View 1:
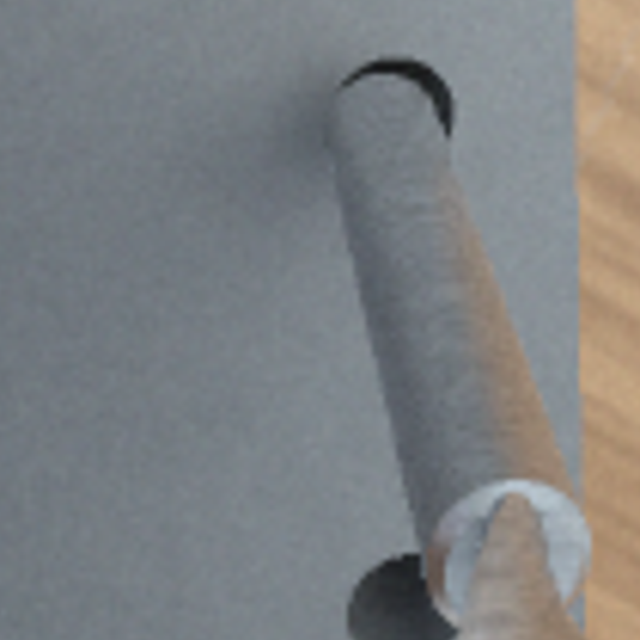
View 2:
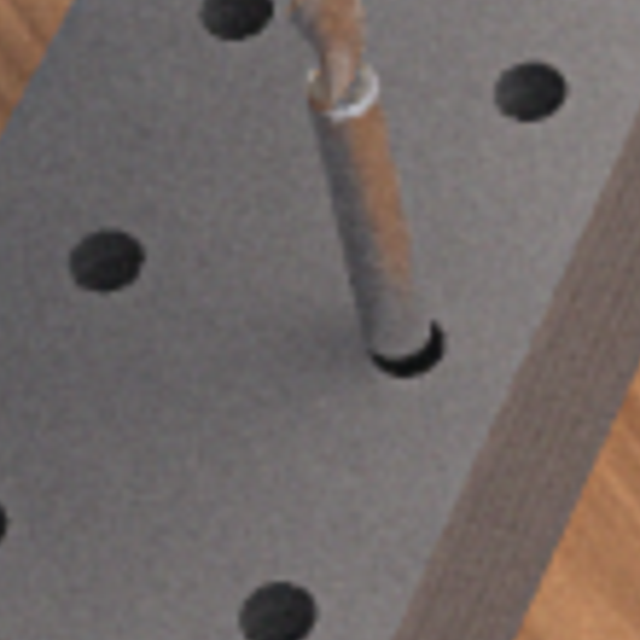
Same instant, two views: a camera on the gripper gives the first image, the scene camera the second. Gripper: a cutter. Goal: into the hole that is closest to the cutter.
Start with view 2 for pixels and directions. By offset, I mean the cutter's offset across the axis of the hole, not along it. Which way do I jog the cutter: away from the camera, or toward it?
toward

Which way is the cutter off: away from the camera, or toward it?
away

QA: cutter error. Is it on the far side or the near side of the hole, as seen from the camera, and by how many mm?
Far side, 0.6 mm
